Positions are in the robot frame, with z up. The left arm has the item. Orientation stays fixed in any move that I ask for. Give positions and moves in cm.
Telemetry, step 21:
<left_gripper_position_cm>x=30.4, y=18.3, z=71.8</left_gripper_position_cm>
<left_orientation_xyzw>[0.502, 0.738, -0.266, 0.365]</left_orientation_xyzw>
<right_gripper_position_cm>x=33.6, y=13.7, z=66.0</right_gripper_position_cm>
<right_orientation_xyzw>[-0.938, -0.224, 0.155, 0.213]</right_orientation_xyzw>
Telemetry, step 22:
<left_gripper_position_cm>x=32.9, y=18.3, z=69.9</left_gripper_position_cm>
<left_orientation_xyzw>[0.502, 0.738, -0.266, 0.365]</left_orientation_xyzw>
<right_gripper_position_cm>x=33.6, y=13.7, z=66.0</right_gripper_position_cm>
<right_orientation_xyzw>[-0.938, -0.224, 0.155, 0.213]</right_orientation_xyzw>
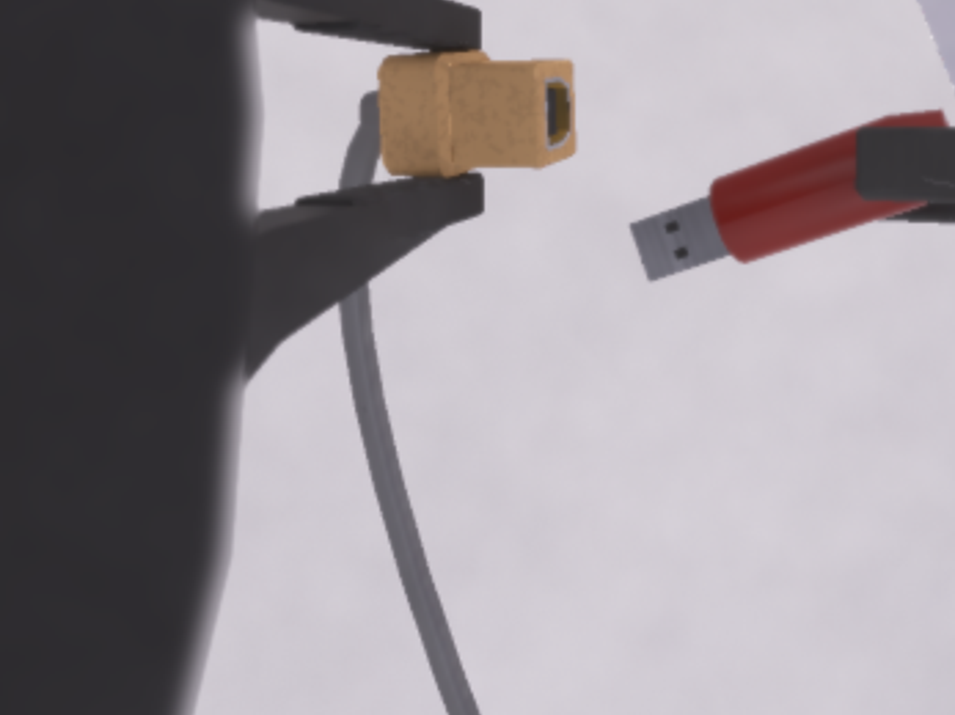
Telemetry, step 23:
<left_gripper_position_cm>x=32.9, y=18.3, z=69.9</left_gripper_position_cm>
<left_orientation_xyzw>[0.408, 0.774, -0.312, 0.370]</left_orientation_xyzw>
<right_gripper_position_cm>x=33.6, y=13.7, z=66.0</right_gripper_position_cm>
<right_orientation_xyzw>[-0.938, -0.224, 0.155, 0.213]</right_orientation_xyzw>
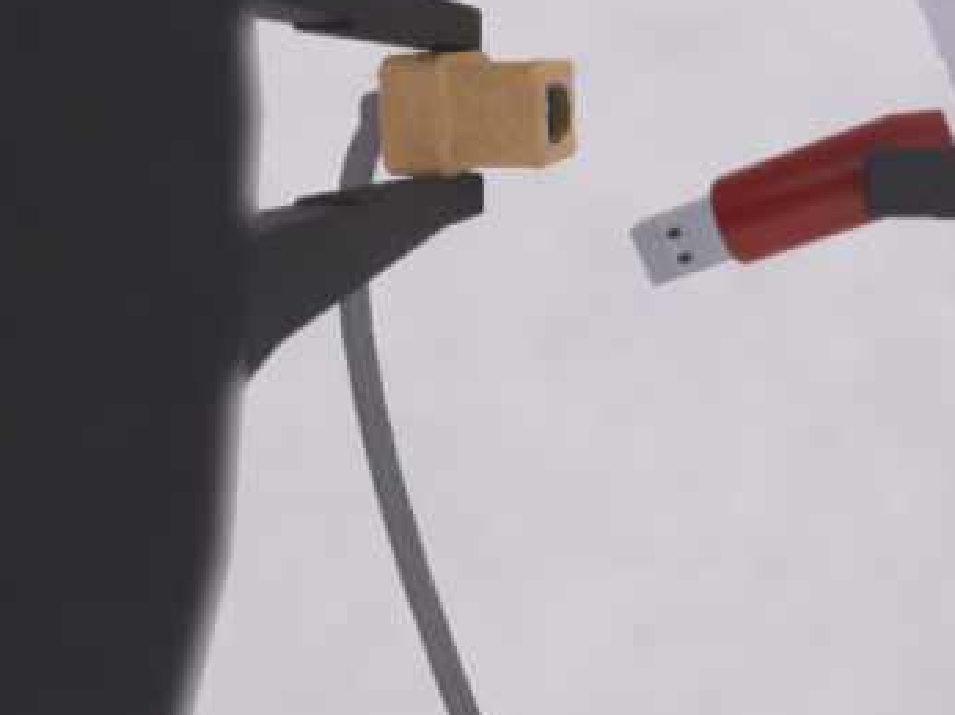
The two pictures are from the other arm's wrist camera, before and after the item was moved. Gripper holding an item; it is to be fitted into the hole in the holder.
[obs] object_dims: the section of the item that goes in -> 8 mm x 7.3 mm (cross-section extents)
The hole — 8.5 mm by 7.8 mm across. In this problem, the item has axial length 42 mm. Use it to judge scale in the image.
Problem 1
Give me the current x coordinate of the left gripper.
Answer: 32.9 cm

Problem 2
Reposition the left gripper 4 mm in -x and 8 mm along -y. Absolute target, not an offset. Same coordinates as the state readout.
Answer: x=32.5, y=17.5, z=69.9
